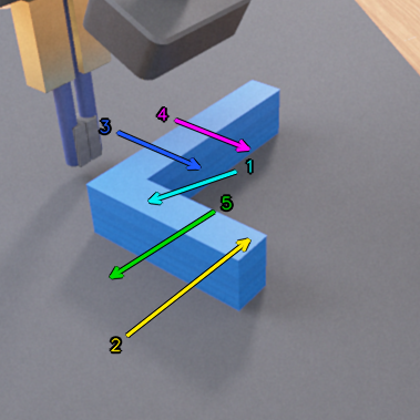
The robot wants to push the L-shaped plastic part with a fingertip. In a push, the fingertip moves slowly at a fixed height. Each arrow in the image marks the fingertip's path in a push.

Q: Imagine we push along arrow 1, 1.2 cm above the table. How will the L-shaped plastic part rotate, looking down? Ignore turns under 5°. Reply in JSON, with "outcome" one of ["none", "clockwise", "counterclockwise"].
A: {"outcome": "none"}
